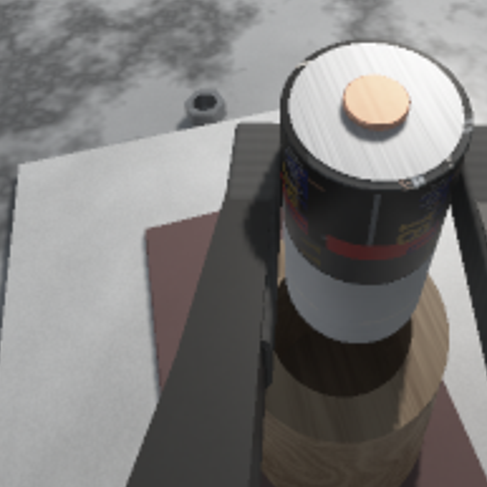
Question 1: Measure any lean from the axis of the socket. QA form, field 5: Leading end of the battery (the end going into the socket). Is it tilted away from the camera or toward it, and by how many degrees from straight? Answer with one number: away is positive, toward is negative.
6°
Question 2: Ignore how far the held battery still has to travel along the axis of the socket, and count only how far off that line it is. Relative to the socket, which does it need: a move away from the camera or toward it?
toward
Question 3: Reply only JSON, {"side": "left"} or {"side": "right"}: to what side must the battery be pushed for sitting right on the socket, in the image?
{"side": "left"}
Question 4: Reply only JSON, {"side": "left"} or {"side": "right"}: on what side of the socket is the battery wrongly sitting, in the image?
{"side": "right"}
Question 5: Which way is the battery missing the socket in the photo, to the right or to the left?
It's missing it to the right.
